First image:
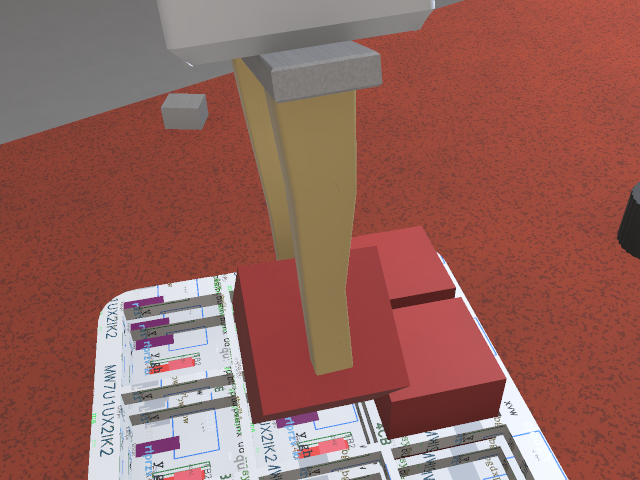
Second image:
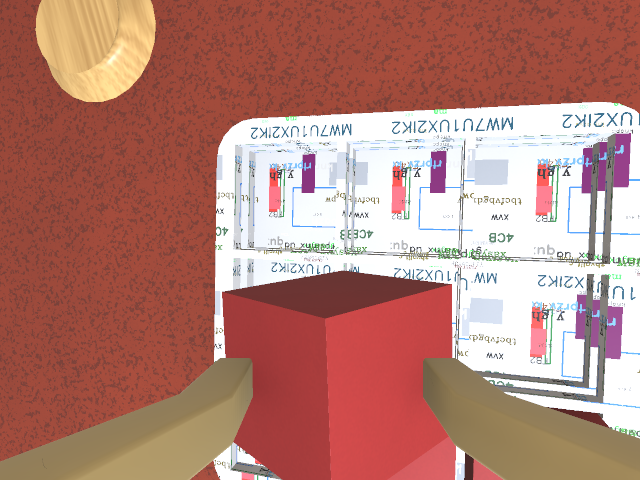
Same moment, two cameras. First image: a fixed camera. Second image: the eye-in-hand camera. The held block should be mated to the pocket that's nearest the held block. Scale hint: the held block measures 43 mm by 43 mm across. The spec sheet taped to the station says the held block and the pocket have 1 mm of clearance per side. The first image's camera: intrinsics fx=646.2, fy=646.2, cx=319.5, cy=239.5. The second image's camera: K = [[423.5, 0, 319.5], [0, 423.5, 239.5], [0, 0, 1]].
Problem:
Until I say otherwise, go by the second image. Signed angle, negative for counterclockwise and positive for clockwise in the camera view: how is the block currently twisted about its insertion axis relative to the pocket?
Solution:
-2°
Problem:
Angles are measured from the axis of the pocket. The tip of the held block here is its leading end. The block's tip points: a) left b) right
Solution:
b
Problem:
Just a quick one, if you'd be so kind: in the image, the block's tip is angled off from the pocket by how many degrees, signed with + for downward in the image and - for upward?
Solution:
-3°
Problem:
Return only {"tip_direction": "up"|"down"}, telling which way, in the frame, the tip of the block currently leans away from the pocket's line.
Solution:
{"tip_direction": "up"}
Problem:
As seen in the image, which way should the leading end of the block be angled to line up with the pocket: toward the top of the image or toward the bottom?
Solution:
bottom
